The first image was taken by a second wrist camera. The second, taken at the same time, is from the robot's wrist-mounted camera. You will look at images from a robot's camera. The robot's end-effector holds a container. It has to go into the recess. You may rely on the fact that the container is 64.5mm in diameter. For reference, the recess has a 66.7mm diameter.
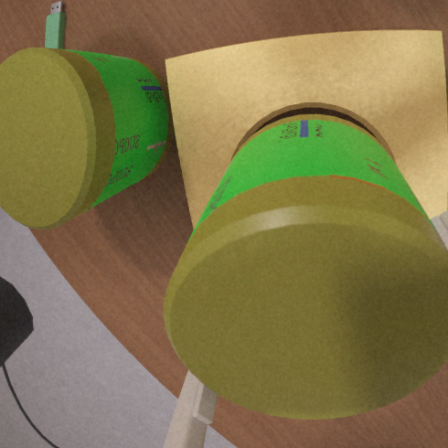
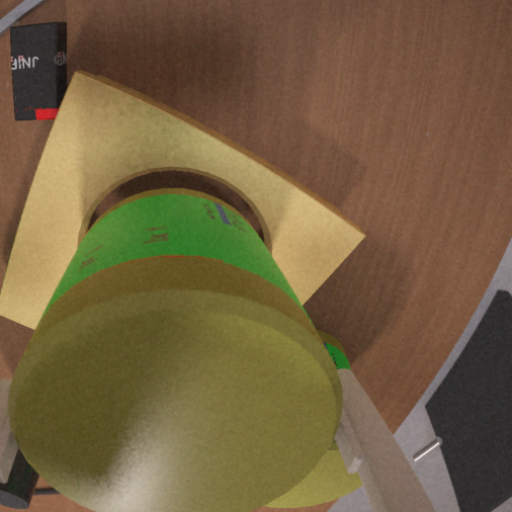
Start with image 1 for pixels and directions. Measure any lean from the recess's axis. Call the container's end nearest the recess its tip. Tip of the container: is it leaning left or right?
Left.
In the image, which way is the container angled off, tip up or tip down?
Tip up
